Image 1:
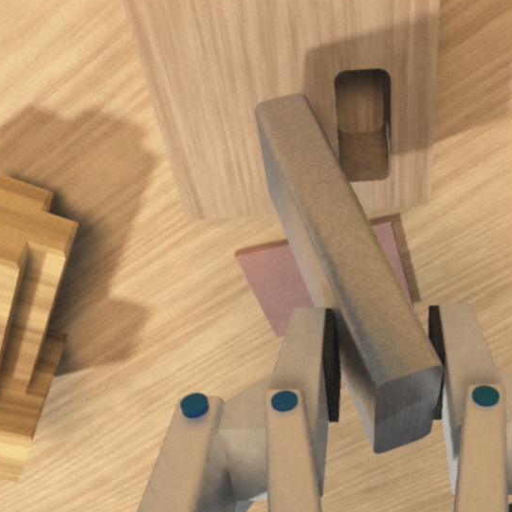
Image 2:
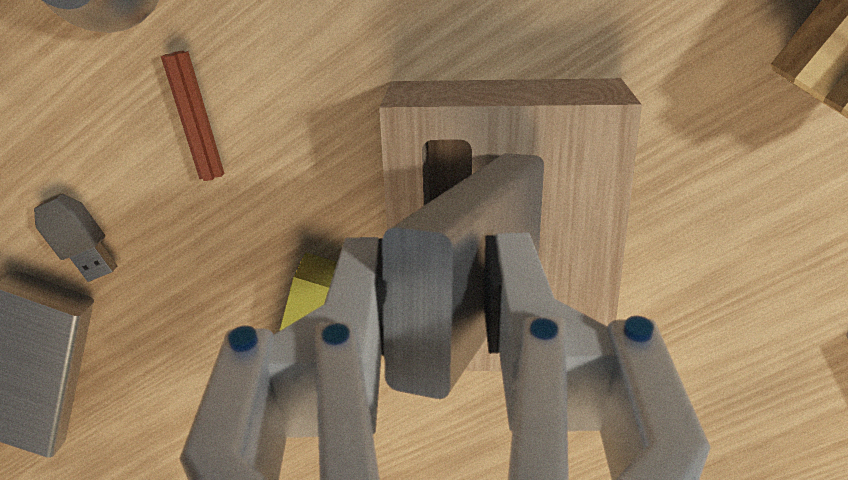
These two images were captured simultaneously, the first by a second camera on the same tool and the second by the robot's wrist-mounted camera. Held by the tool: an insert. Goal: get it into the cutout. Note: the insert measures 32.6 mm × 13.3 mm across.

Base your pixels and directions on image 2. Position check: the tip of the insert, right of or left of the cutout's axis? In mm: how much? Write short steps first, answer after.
Tip at (518, 210), cutout at (447, 193)
Gap along the axis ≈ 9.5 mm
Pushed straight in, it lands at (516, 197)
Its miss has a component of 69.1 px right
Scale that way ≈ 3.34 px/mm
Offset = 69.1 / 3.34 = 20.7 mm
So: right, 20.7 mm
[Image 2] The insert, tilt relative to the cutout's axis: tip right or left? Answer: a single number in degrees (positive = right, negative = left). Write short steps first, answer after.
Tip at (518, 210)
50 mm back along its center line: (466, 264)
If it were straight, that would be at (531, 304)
The difference has a component of 63.9 px left
At about 4.54 px/mm, that's 63.9 / 4.54 = 14.1 mm
Its rear end leans asin(14.1 / 50) = 16° that way, so its tip points right
So: 16
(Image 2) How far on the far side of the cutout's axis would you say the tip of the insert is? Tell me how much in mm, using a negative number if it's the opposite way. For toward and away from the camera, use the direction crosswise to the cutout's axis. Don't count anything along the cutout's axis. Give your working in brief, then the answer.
Image 2: tip at (518, 210), cutout at (447, 193)
Image 1: tip at (286, 149), cutout at (364, 129)
Let g be the gap along the axis, d the offset away from image 2's camera, and s the offset to the right in image 2
s ≈ 20.7 mm
In image 2 it looks 3.0 mm out along the axis: 0.4 g + 0.91 d - 0.12 s = 3.0
In image 1 it looks 2.5 mm out along the axis: 0.51 g - 0.86 d - 0.04 s = 2.5
Solving: g = 9.6 mm, d = 1.8 mm
So: 1.8
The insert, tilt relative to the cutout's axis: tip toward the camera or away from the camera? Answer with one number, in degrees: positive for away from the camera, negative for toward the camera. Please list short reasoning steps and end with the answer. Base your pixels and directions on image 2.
Tip at (518, 210)
50 mm back along its center line: (466, 264)
If it were straight, that would be at (531, 304)
The difference has a component of 34.4 px toward the camera
At about 3.88 px/mm, that's 34.4 / 3.88 = 8.9 mm
Its rear end leans asin(8.9 / 50) = 10° that way, so its tip points away from the camera
So: 10
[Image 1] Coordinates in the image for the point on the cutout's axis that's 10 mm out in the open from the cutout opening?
(366, 149)
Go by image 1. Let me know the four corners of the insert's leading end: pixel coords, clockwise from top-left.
(253, 103), (306, 90), (315, 187), (269, 199)
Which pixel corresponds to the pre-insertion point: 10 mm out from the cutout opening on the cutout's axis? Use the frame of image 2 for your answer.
(446, 207)
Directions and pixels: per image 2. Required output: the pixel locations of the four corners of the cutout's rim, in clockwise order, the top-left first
(421, 139), (471, 139), (471, 243), (424, 243)
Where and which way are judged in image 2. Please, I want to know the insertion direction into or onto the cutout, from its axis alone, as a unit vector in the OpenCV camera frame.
[0.07, -0.46, 0.89]
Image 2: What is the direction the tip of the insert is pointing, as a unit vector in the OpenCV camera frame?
[0.35, -0.28, 0.89]
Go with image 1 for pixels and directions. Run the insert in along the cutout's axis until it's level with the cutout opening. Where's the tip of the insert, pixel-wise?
(287, 129)
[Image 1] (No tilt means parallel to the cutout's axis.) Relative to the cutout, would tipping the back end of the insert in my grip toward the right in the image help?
No
